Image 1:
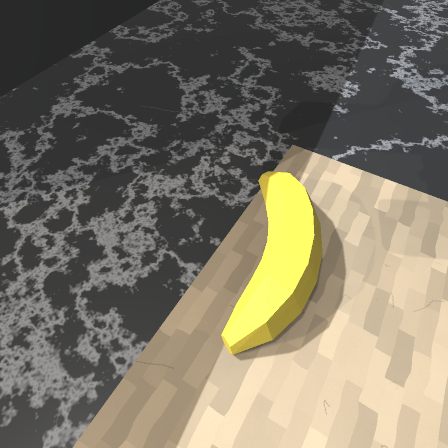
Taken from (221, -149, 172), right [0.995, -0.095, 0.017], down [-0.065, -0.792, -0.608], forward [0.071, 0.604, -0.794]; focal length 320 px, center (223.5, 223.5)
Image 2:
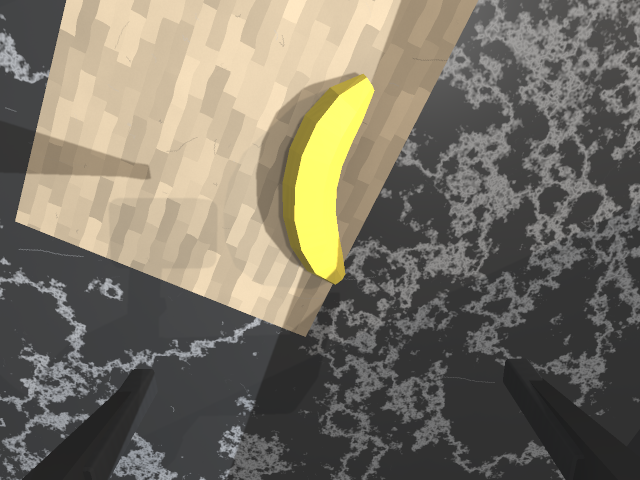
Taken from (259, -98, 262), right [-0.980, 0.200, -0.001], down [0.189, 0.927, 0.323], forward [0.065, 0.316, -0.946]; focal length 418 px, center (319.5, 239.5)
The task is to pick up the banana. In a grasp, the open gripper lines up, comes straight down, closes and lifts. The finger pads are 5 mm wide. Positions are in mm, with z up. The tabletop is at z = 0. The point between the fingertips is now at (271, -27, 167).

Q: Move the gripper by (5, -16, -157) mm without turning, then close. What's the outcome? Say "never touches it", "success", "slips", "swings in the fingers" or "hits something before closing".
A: success

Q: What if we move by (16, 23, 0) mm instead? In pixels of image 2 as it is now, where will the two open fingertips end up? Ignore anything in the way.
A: (127, 452) and (450, 444)

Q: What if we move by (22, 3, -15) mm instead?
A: (110, 367) and (412, 359)
